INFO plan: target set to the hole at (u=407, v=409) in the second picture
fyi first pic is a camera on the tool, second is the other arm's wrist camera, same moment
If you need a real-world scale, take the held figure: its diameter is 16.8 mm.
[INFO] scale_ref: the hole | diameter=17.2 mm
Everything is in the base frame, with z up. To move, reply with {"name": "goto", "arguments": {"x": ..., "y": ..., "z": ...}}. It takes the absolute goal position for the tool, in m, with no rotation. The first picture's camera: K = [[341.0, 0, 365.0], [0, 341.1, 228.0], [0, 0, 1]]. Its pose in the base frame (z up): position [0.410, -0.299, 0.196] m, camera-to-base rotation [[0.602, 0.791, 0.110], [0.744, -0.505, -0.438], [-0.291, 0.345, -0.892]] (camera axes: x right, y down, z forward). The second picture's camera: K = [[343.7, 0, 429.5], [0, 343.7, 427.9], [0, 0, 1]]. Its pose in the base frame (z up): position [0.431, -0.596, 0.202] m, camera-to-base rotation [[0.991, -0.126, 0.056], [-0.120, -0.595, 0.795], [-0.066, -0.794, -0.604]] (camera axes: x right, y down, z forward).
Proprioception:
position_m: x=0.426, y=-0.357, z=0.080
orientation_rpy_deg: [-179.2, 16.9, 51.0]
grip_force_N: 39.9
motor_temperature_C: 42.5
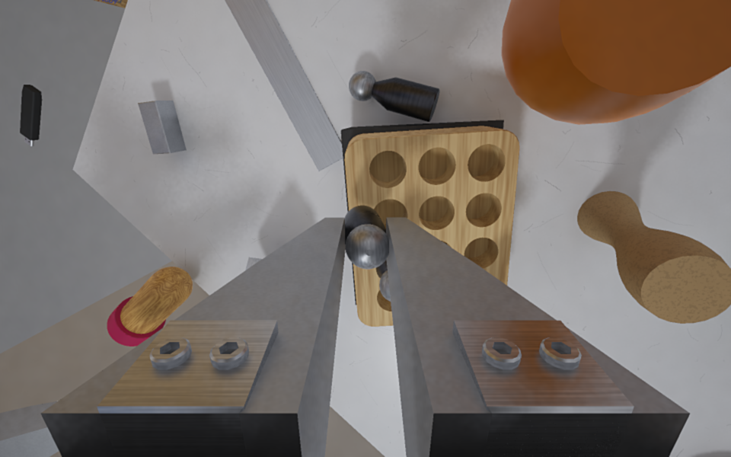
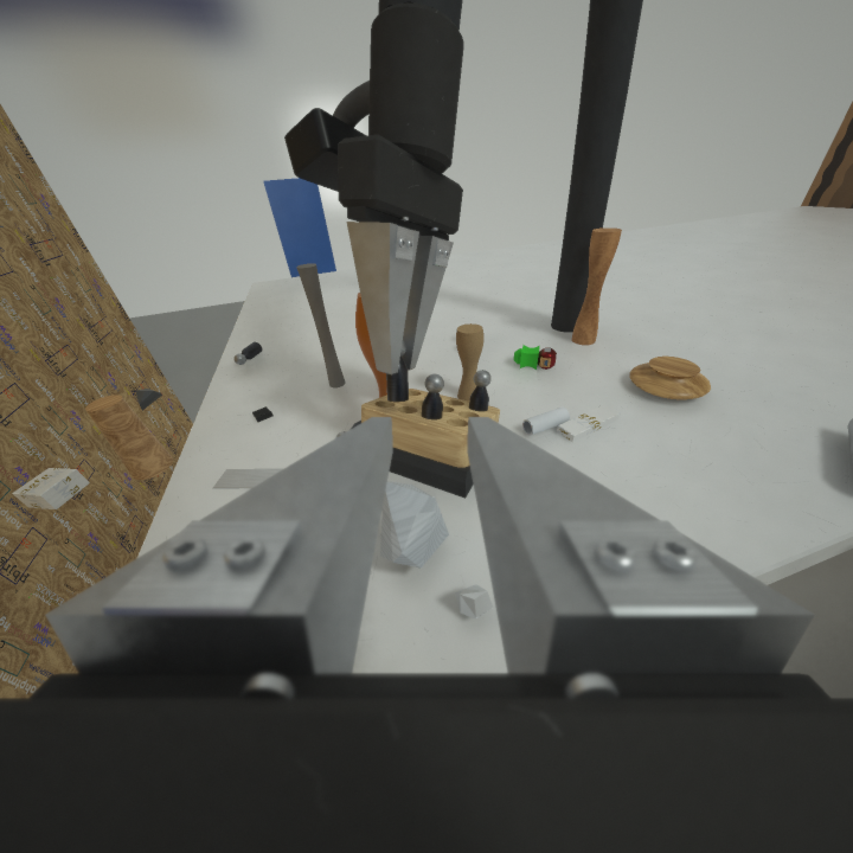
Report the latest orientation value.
[-179.2, 16.9, 51.0]
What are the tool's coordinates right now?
x=0.426, y=-0.357, z=0.080
